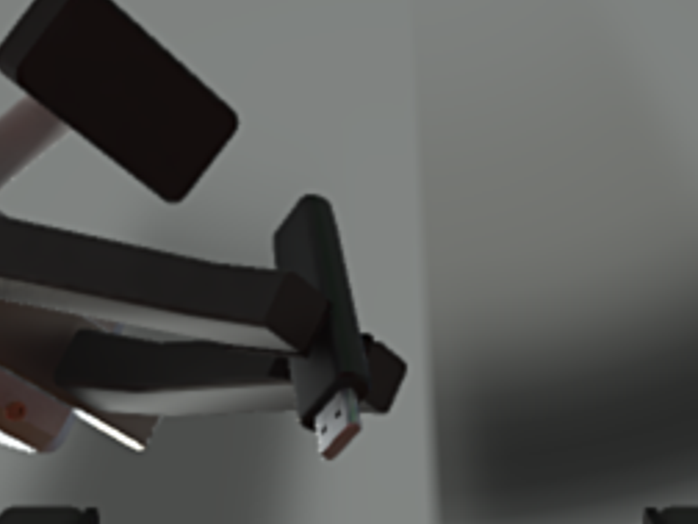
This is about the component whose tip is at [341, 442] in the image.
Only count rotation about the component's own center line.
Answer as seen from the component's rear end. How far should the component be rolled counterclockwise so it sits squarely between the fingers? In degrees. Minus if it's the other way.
16.3

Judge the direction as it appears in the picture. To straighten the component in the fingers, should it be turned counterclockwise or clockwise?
clockwise

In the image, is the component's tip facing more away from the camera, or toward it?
toward

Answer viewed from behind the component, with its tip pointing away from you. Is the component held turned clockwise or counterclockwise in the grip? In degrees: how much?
clockwise, 16.3°

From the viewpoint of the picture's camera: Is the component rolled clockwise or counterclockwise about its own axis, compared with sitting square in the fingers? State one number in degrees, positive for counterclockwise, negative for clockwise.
16.3
